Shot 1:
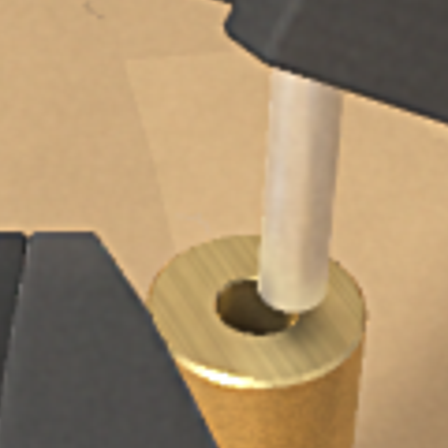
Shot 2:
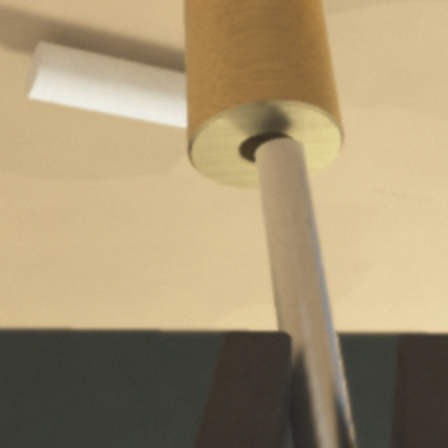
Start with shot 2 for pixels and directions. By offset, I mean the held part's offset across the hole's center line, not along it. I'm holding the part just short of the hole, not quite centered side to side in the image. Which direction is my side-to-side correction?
Leftward.
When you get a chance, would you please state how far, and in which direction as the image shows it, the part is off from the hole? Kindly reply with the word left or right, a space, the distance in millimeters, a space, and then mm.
right 1.3 mm
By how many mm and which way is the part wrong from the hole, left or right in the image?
1.3 mm right
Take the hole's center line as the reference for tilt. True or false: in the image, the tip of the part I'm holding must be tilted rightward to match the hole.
True
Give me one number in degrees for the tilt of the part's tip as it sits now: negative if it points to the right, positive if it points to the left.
+2°
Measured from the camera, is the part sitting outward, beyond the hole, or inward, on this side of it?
Inward
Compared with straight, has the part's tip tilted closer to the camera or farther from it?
Closer to the camera.
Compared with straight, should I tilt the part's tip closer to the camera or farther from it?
Farther from the camera.
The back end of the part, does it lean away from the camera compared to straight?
Yes
